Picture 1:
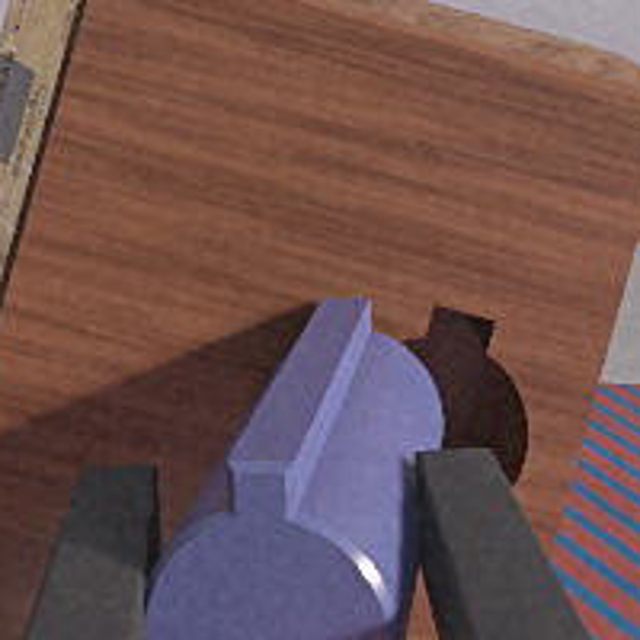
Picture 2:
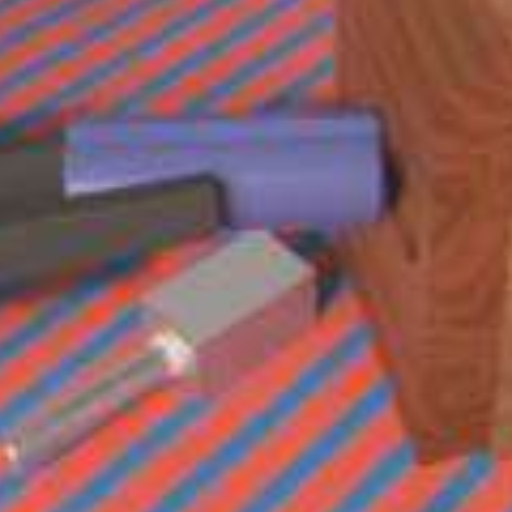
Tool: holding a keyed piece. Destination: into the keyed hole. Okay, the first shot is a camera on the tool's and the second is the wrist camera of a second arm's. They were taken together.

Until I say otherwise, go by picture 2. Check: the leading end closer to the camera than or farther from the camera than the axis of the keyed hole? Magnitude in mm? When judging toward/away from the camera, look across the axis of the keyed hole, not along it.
farther, 7.3 mm

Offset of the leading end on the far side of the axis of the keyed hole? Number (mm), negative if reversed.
7.3

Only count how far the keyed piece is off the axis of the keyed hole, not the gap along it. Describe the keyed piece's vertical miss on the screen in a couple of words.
Too far up

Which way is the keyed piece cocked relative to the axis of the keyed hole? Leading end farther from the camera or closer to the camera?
closer

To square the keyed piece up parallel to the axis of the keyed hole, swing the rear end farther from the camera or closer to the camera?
closer

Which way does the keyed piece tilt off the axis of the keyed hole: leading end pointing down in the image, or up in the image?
down

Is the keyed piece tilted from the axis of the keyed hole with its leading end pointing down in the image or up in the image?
down

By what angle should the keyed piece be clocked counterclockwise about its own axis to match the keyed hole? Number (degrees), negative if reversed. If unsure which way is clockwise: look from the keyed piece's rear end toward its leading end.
-18
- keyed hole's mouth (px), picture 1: (431, 434)
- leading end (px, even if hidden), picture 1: (353, 416)
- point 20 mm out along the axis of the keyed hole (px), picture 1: (454, 501)
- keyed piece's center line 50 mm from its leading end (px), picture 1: (292, 578)
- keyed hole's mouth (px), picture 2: (402, 206)
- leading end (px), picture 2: (378, 174)
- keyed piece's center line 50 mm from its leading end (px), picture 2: (140, 183)
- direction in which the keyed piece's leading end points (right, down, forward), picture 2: [0.98, -0.03, 0.20]
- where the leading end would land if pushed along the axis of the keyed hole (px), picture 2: (388, 173)
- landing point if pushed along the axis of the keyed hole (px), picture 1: (351, 410)

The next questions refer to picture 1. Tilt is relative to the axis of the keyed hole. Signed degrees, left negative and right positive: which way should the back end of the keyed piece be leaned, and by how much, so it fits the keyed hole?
+9°

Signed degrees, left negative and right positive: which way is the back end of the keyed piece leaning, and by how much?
-9°
